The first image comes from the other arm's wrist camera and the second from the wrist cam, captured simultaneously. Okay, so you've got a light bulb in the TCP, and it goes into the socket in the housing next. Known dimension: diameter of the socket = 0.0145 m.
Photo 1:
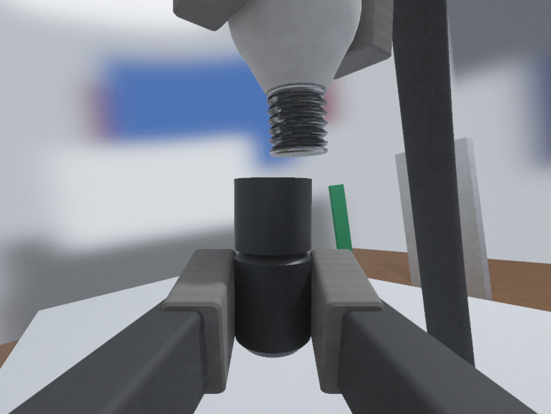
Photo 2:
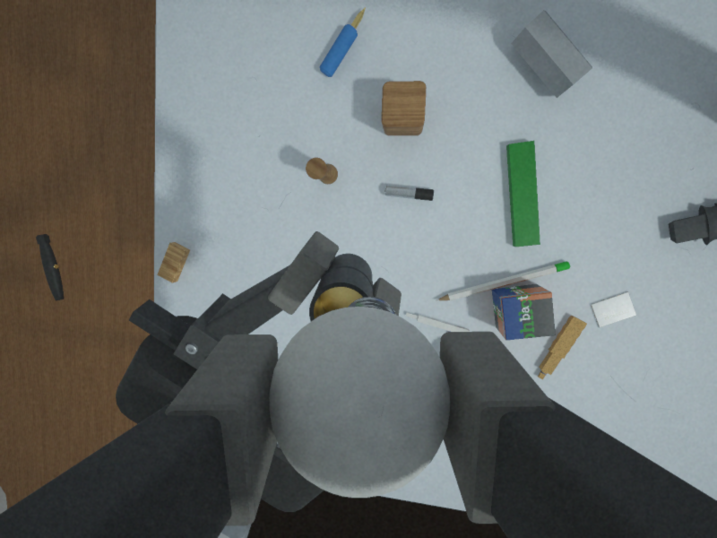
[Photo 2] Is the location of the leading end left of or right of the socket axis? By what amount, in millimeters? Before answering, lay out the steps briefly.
Leading end at [370, 322], socket at [341, 313]
Gap along the axis ≈ 5.9 mm
Pushed straight in, it lands at [370, 313]
Its miss has a component of 28.8 px right
Scale that way ≈ 3.83 px/mm
Offset = 28.8 / 3.83 = 7.5 mm
Answer: Right, 7.5 mm
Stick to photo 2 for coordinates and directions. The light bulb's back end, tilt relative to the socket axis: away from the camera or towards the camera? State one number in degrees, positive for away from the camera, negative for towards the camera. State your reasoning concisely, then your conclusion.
Leading end at [370, 322]
30 mm back along its center line: [360, 390]
If it were straight, that would be at [370, 390]
The difference has a component of 0.9 px away from the camera
At about 5.19 px/mm, that's 0.9 / 5.19 = 0.2 mm
Its back end leans asin(0.2 / 30) = 0° that way
Answer: 0
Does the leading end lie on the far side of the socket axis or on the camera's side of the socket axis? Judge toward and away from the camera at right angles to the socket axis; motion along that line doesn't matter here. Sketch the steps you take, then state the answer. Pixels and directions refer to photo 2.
Photo 2: leading end at [370, 322], socket at [341, 313]
Photo 1: leading end at [298, 154], socket at [272, 179]
Let g be the gap along the axis, d the offset away from photo 2's camera, and s the offset to the right in photo 2
s ≈ 7.5 mm
In photo 2 it looks 0.8 mm out along the axis: 0.37 g + 0.92 d - 0.09 s = 0.8
In photo 1 it looks 5.7 mm out along the axis: 1.0 g + 0.04 d - 0.03 s = 5.7
Solving: g = 6.0 mm, d = -0.8 mm
Answer: Camera's side
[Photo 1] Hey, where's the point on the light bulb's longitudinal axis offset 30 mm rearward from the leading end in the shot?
[293, 19]
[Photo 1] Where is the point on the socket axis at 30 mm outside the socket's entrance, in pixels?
[272, 38]
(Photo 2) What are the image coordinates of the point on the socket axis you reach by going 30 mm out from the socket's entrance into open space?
[329, 372]
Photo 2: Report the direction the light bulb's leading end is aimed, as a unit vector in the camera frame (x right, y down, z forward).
[0.09, -0.26, 0.96]
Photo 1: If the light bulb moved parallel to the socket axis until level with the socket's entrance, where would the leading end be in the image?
[298, 180]
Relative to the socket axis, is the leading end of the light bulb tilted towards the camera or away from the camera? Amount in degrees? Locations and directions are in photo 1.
Away, 2°
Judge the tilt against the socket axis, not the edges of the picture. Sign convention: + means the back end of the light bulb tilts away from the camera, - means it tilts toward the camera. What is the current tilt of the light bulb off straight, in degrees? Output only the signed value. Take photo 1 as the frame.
-2
